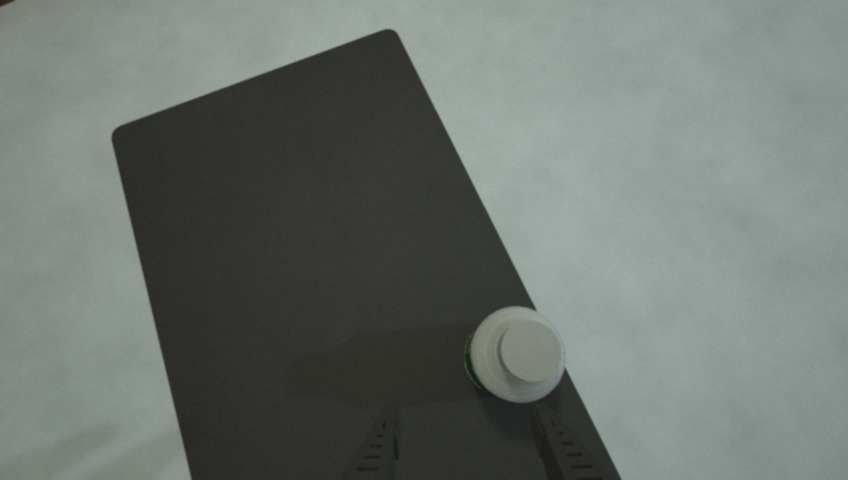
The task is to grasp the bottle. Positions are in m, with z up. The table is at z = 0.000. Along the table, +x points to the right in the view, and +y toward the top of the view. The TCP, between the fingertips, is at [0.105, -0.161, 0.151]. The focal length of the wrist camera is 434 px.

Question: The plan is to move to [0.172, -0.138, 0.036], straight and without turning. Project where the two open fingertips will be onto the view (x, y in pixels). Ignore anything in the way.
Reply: [522, 357] and [597, 356]

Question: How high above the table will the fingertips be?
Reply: 0.036 m

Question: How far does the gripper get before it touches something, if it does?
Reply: About 0.082 m

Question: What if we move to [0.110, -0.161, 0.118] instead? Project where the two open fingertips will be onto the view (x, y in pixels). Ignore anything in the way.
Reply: [416, 408] and [523, 406]

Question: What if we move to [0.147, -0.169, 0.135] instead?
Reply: [510, 433] and [630, 431]

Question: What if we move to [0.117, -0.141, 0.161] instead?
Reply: [434, 358] and [567, 356]
